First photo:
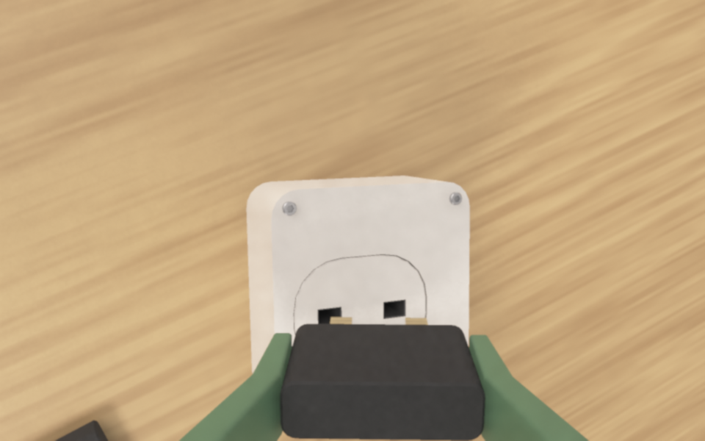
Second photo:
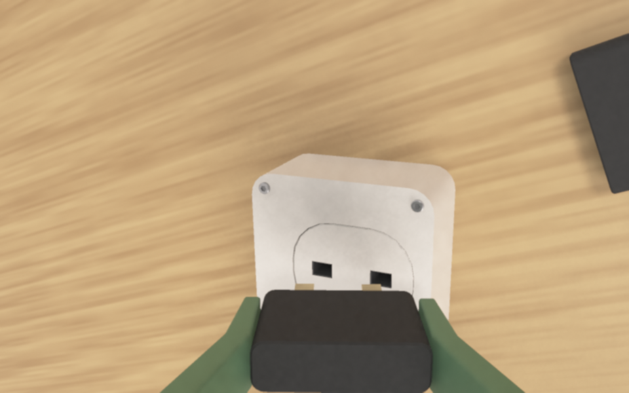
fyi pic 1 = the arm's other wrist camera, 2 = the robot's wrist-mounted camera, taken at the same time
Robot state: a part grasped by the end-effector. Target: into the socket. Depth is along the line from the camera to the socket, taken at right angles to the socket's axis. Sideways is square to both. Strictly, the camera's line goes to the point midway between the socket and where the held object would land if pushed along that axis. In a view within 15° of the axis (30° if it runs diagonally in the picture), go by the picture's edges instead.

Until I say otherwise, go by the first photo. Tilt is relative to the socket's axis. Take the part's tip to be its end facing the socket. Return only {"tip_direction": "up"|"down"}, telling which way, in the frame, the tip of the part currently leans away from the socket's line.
{"tip_direction": "up"}
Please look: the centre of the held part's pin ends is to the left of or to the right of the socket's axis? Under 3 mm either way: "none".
none
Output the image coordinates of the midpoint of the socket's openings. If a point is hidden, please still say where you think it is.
(362, 313)
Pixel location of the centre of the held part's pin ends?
(378, 323)
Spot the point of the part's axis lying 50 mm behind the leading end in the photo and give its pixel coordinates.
(381, 401)
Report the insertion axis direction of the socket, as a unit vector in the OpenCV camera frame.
[-0.37, -0.12, 0.92]
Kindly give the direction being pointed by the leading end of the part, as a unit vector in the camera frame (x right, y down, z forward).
[0.02, -0.22, 0.97]
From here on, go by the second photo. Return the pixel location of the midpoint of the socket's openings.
(350, 274)
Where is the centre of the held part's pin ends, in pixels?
(337, 289)
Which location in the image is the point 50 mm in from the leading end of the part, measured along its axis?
(340, 359)
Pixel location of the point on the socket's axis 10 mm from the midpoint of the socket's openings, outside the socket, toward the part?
(340, 285)
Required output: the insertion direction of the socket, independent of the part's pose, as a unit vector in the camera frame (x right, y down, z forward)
[0.41, -0.29, 0.87]
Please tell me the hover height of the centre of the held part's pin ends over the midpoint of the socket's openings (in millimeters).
12.5 mm
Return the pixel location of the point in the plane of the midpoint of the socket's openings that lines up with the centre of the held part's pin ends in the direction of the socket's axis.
(351, 274)
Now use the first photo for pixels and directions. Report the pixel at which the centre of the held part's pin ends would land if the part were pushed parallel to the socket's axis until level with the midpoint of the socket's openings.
(362, 313)
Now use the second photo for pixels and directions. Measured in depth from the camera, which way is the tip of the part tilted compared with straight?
Away from the camera
